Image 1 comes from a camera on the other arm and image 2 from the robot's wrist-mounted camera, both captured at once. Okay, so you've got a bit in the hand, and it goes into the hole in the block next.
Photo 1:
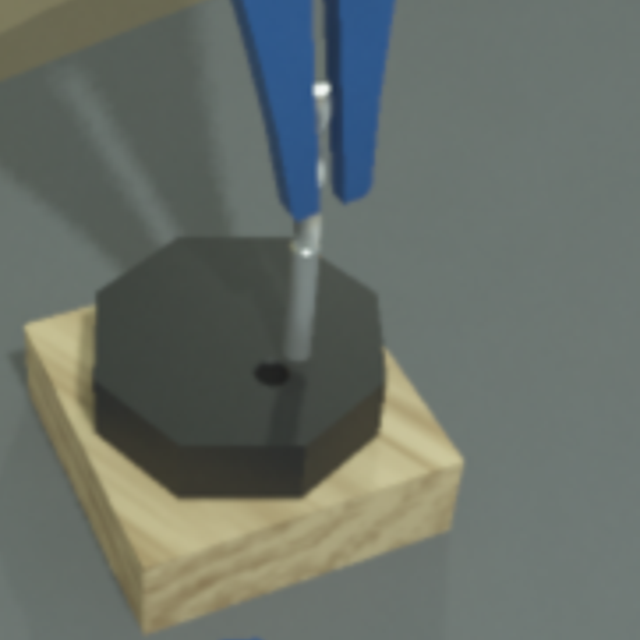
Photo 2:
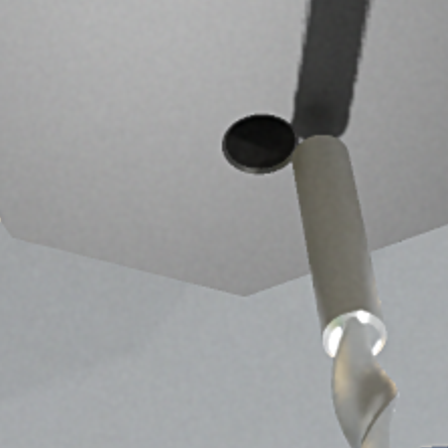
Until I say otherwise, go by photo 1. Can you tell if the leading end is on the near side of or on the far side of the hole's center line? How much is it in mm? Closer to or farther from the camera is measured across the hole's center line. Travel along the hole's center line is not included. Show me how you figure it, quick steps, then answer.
Photo 1: leading end at (296, 354), hole at (271, 372)
Photo 2: leading end at (319, 155), hole at (260, 144)
Let g be the gap along the axis, d the offset away from photo 1's camera, and s the offset to the right in photo 1
s ≈ 4.1 mm
In photo 1 it looks 3.6 mm out along the axis: 0.68 g + 0.74 d - 0.01 s = 3.6
In photo 2 it looks 1.3 mm out along the axis: 0.63 g - 0.66 d + 0.4 s = 1.3
Solving: g = 2.4 mm, d = 2.8 mm
Answer: 2.8 mm to the far side
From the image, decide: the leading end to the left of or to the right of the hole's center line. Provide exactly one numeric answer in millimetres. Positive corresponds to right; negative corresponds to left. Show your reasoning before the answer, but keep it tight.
Leading end at (296, 354), hole at (271, 372)
Gap along the axis ≈ 2.4 mm
Pushed straight in, it lands at (295, 363)
Its miss has a component of 23.0 px right
Scale that way ≈ 5.64 px/mm
Offset = 23.0 / 5.64 = 4.1 mm
Answer: 4.1
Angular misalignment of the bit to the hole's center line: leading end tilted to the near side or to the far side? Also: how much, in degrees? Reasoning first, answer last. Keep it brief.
Leading end at (296, 354)
50 mm back along its center line: (315, 116)
If it were straight, that would be at (315, 134)
The difference has a component of 19.1 px to the far side
At about 4.02 px/mm, that's 19.1 / 4.02 = 4.8 mm
Its rear end leans asin(4.8 / 50) = 6° that way, so its leading end points to the near side
Answer: 6 degrees to the near side
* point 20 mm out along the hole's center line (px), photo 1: (277, 292)
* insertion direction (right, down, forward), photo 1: [0.00, 0.70, 0.71]
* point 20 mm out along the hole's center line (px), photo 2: (272, 306)
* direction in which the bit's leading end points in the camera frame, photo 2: [-0.13, -0.51, 0.85]
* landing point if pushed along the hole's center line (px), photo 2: (318, 137)
